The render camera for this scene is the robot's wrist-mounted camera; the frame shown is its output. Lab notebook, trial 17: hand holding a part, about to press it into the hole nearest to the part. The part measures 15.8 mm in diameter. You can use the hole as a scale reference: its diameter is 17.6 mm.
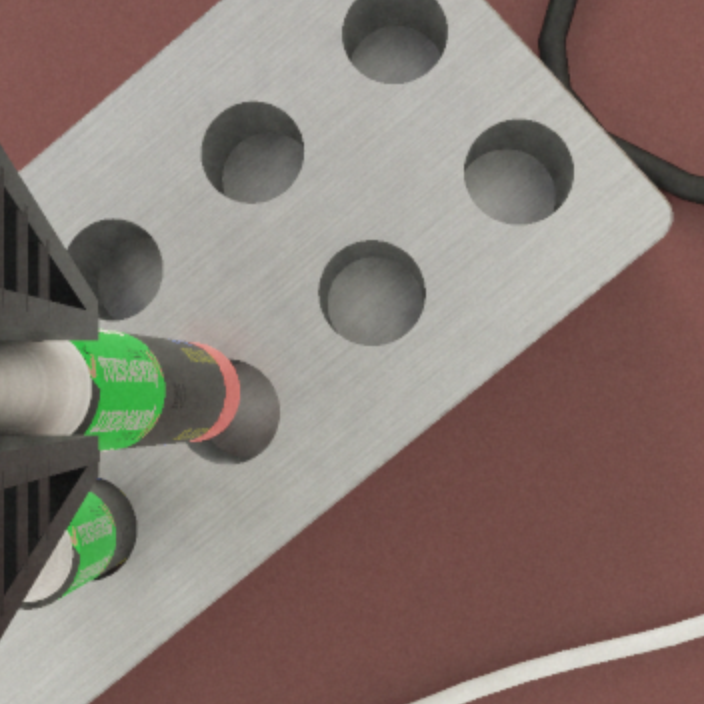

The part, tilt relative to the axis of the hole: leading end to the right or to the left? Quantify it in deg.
right, 7 deg

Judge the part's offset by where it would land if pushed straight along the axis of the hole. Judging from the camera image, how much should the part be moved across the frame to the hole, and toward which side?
4.2 mm toward the right

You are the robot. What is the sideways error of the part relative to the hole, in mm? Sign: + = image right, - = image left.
-4.2 mm

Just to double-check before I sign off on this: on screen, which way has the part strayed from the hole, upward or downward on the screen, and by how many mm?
Upward, 3.3 mm

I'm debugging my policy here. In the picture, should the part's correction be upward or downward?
Downward

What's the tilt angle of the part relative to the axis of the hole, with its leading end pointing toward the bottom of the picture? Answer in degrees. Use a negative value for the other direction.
0
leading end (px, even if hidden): (193, 392)
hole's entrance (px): (227, 411)
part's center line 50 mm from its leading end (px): (95, 390)
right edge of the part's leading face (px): (235, 392)
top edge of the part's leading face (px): (193, 349)
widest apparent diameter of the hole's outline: 106 px
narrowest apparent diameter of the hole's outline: 104 px
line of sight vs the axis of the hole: 7 deg
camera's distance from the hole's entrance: 25.4 cm
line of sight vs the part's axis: 15 deg
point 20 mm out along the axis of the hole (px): (212, 413)
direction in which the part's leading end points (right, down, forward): [0.30, 0.10, 0.95]
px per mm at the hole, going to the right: 6.0

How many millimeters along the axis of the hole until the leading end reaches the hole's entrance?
Unclear from nearly end-on: about 0 to 18 mm. A side view would settle it.
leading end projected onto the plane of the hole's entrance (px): (202, 392)
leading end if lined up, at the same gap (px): (220, 412)
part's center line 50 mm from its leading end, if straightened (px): (140, 391)
